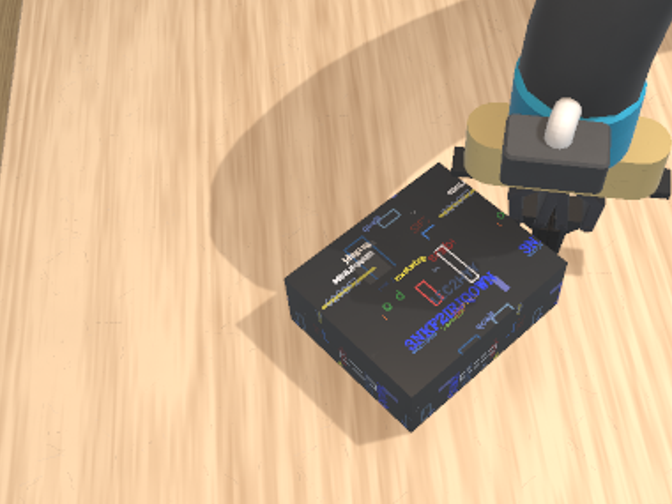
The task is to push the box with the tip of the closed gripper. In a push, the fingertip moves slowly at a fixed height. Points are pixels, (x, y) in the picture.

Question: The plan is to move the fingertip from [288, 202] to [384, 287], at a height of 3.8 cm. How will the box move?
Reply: It slides, and turns counterclockwise by about 20° (seen from above).
